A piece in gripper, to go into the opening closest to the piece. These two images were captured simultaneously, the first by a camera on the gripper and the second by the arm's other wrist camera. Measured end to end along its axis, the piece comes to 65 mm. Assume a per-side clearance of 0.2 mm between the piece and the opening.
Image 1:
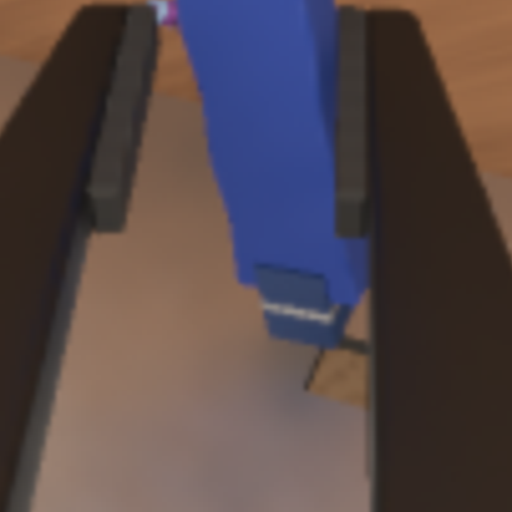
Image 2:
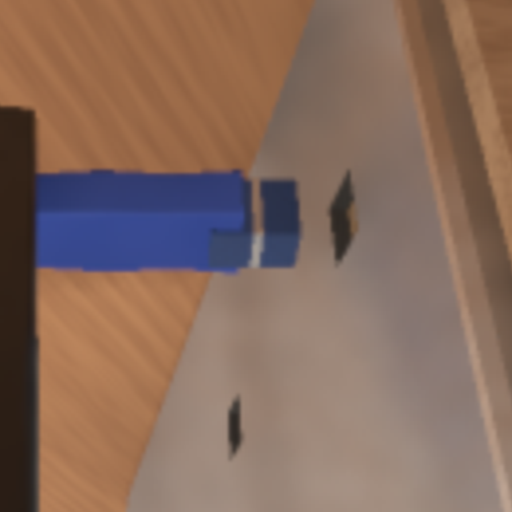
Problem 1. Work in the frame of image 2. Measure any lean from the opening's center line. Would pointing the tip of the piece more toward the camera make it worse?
Yes

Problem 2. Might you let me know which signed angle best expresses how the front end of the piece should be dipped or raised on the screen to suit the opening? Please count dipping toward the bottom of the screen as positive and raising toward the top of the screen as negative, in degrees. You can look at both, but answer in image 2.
+5°

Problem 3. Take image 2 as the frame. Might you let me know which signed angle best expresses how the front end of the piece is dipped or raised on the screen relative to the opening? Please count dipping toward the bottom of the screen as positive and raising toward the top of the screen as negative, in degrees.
-5°

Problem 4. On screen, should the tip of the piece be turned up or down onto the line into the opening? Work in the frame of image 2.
down

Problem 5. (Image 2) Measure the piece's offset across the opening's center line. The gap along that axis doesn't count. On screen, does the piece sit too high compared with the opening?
No

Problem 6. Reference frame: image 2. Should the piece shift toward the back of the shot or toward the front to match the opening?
Toward the front

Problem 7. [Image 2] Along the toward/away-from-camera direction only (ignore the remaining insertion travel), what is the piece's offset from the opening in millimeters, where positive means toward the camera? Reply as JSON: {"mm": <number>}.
{"mm": -4.3}
